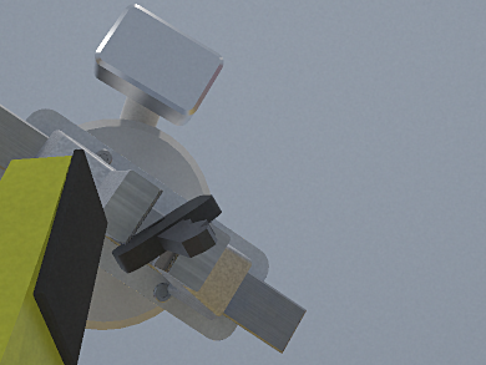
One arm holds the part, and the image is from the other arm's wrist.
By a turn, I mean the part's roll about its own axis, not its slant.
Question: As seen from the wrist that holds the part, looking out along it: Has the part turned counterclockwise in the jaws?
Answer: Yes
